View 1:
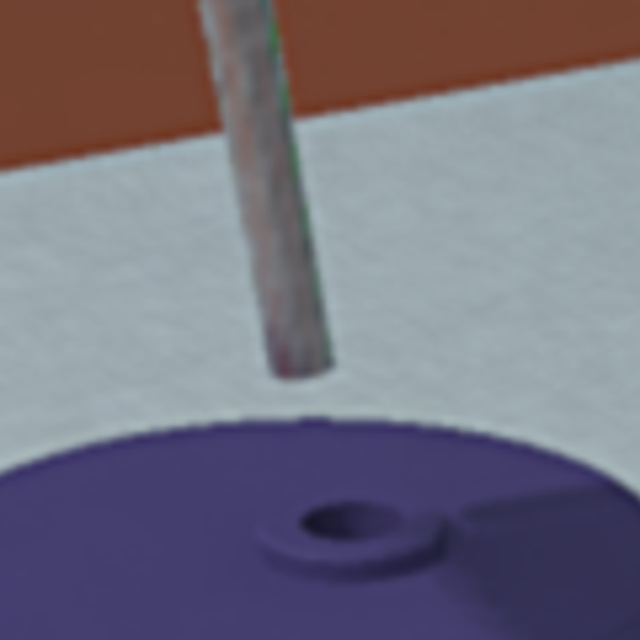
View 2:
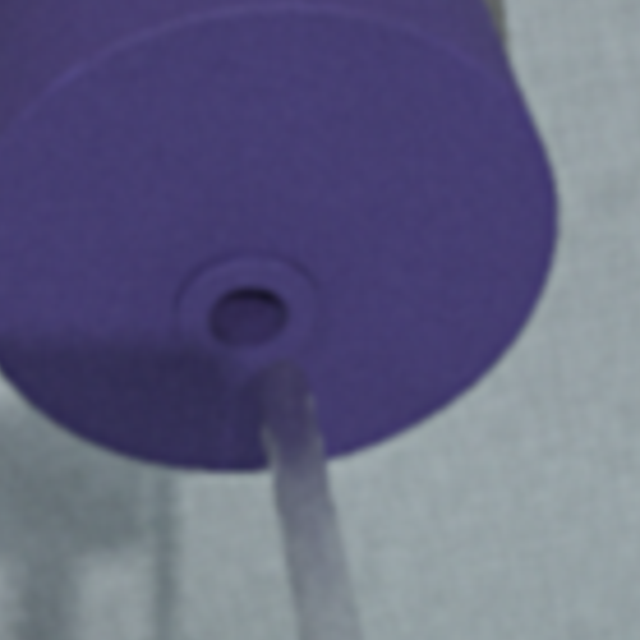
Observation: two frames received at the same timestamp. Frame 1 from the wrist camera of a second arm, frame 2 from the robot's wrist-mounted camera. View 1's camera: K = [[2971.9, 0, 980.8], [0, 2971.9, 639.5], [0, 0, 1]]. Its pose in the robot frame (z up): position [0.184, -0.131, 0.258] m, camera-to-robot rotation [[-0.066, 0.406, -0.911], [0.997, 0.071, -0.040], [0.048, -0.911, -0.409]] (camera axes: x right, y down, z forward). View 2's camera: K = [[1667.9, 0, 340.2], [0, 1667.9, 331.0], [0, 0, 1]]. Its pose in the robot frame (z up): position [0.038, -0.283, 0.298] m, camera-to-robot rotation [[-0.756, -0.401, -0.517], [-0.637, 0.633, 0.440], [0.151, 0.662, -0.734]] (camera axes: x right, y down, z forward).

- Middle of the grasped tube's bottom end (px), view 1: (302, 367)
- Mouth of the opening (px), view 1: (353, 521)
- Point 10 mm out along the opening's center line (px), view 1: (348, 411)
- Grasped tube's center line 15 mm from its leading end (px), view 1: (271, 199)
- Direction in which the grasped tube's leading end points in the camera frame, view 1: [0.06, 0.87, 0.49]
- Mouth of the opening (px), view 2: (248, 318)
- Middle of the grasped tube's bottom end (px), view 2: (281, 381)
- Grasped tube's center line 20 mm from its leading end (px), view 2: (305, 505)
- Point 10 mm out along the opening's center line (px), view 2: (258, 379)
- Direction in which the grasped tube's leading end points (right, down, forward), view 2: [-0.14, -0.56, 0.82]
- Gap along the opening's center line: 13.8 mm
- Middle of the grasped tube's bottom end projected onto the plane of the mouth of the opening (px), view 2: (265, 295)
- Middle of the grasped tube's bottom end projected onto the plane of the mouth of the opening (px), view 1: (309, 520)
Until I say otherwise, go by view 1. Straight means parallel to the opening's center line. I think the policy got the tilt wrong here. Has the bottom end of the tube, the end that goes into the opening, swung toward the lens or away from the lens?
away
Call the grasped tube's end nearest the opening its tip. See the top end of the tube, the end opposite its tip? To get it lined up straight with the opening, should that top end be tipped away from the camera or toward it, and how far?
Away from the camera, 4 degrees.
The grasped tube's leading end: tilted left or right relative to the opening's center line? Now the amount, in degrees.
7° right
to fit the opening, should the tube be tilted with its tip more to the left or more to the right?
left
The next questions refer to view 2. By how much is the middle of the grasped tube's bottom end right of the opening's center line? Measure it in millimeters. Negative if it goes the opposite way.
+2.3
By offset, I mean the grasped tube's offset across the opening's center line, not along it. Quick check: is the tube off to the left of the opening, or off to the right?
It's off to the right.
